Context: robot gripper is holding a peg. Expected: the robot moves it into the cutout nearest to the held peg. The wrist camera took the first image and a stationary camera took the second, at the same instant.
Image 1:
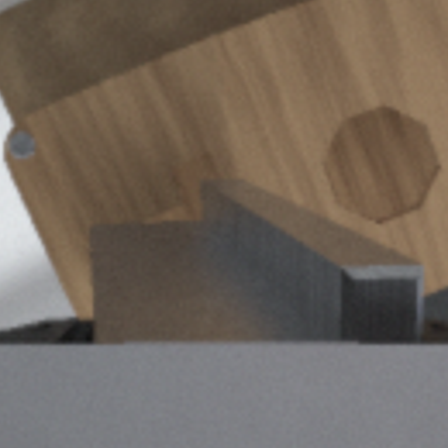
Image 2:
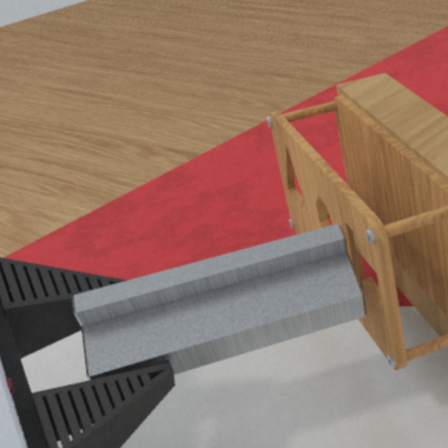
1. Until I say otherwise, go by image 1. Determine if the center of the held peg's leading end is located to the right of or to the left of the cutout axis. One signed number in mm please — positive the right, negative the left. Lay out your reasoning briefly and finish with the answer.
Tip at (166, 255), cutout at (167, 249)
Gap along the axis ≈ 4.7 mm
Pushed straight in, it lands at (166, 250)
Its miss has a component of 1.5 px to the left
Scale that way ≈ 4.48 px/mm
Offset = 1.5 / 4.48 = 0.3 mm
Answer: -0.3

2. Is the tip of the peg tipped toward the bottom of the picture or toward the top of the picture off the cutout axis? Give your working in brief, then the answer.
Tip at (166, 255)
50 mm back along its center line: (195, 306)
If it were straight, that would be at (164, 328)
The difference has a component of 19.9 px toward the top of the picture
At about 5.87 px/mm, that's 19.9 / 5.87 = 3.4 mm
Its back end leans asin(3.4 / 50) = 4° that way, so its tip points toward the bottom of the picture
Answer: Down

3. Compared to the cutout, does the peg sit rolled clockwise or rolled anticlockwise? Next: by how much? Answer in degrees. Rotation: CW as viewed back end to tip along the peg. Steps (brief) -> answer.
Across its tip, its midline runs from (95, 259) to (235, 252)
Matched to the cutout, that would run from (102, 284) to (230, 227)
So it's rolled about 21° clockwise
Answer: Clockwise, 21°

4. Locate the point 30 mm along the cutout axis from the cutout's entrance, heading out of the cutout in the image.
(167, 285)

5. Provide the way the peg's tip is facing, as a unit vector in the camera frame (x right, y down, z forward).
[-0.18, -0.30, 0.94]

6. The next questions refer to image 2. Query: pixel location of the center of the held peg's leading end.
(354, 275)

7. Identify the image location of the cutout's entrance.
(364, 271)

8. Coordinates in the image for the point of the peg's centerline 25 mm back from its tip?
(296, 292)

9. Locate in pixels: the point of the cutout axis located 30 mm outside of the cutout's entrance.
(296, 294)

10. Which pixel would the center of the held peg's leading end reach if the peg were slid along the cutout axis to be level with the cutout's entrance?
(365, 272)
